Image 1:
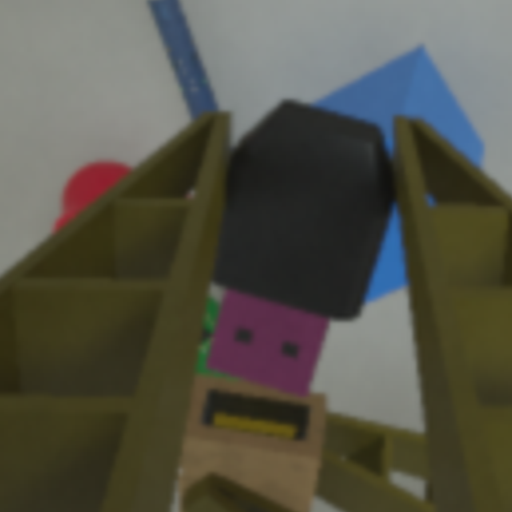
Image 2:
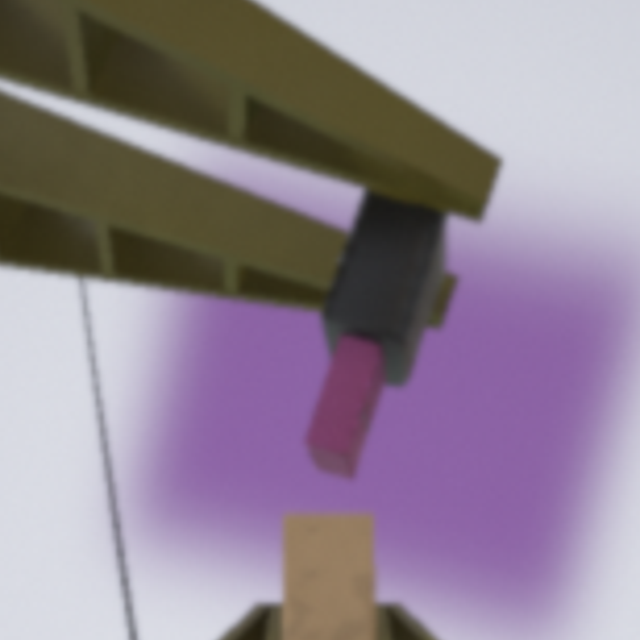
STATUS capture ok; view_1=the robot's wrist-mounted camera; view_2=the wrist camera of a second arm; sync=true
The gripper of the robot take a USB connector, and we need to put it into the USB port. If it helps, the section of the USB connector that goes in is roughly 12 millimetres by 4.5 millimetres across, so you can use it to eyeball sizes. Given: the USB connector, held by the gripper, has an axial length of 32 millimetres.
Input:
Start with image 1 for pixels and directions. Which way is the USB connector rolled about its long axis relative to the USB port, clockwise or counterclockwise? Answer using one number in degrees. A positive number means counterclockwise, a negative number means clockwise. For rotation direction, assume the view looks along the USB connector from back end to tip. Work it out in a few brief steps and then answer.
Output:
Across its tip, its midline runs from [208, 358] to [309, 388]
Matched to the USB port, that would run from [207, 360] to [309, 385]
So it's rolled about 4° clockwise
Answer: -4

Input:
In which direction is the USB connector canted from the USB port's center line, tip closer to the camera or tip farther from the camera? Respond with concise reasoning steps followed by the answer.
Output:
Tip at [258, 373]
30 mm back along its center line: [324, 138]
If it were straight, that would be at [279, 183]
The difference has a component of 62.4 px farther from the camera
At about 6.81 px/mm, that's 62.4 / 6.81 = 9.2 mm
Its back end leans asin(9.2 / 30) = 18° that way, so its tip points closer to the camera
Answer: Closer
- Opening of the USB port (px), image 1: [256, 414]
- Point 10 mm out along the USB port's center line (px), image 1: [262, 362]
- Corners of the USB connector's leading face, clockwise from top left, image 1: [212, 347], [311, 376], [306, 399], [203, 369]
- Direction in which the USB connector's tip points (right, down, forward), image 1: [-0.24, 0.90, 0.35]
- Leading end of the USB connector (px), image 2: [329, 462]
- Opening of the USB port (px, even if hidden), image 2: [328, 535]
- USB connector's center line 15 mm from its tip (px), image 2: [373, 330]
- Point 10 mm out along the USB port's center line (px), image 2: [328, 443]
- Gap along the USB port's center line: 8.0 mm
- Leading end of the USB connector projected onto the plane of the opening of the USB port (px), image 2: [329, 536]
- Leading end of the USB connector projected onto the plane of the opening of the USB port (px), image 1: [254, 414]

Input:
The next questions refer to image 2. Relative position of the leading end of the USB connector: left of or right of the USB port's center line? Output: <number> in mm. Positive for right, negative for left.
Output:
0.1
